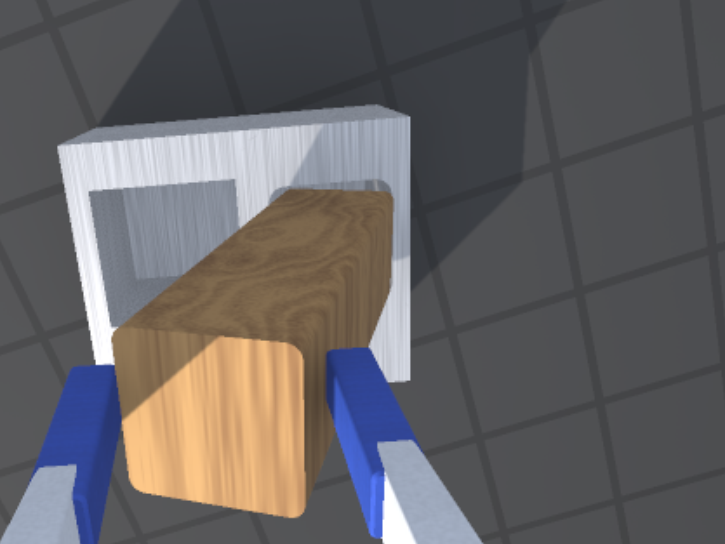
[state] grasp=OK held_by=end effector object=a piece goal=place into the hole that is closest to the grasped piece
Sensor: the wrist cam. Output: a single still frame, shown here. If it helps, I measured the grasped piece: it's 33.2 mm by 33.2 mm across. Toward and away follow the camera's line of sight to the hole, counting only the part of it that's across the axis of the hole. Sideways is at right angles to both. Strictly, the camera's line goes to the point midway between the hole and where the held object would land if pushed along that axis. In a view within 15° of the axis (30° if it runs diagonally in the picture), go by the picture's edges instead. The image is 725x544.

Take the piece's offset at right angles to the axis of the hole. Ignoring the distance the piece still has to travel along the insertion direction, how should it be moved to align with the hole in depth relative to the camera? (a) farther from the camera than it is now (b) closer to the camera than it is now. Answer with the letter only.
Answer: a
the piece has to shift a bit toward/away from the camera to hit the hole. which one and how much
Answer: away, 0.9 mm
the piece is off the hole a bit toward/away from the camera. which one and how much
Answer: toward, 0.9 mm
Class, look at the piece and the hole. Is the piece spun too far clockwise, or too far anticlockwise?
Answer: clockwise
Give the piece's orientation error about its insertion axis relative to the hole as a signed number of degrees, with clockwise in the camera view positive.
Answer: 3°
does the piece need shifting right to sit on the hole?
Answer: no
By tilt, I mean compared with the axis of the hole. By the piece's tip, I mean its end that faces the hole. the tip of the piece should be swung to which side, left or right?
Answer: left
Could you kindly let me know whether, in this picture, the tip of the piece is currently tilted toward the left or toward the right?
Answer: The tip is tilted toward the right.
